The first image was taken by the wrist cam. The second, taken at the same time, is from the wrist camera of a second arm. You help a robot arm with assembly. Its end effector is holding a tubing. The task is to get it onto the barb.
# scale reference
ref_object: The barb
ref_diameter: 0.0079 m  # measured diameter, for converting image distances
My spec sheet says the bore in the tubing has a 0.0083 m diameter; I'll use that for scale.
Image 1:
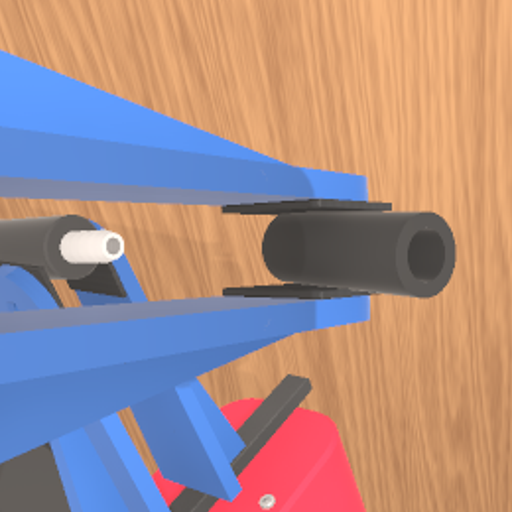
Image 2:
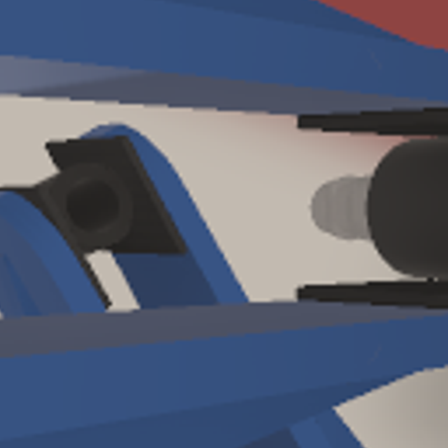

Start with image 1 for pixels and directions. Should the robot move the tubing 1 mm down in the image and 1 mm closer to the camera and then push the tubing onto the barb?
Not yet. That move goes the wrong way. Tilt the tubing's tail end 2.6 deg up in the image and 11.8 deg farther from the camera, pivoting on its leading end. Shift the tubing 1 mm up in the image and 1 mm closer to the camera. Then push it straight on.

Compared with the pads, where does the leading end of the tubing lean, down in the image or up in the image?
Up
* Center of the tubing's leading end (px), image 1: (290, 247)
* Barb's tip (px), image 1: (113, 246)
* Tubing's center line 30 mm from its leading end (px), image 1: (402, 253)
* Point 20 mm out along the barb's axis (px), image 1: (169, 244)
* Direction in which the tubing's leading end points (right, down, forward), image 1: [-0.64, -0.03, 0.77]
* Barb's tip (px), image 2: (330, 207)
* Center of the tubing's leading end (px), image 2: (93, 205)
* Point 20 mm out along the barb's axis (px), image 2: (235, 207)
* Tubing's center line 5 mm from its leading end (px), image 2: (78, 212)
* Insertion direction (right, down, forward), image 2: [0.73, 0.00, -0.68]
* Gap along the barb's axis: 54 mm
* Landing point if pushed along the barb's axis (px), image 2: (321, 206)
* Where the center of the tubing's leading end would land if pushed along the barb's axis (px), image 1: (116, 250)
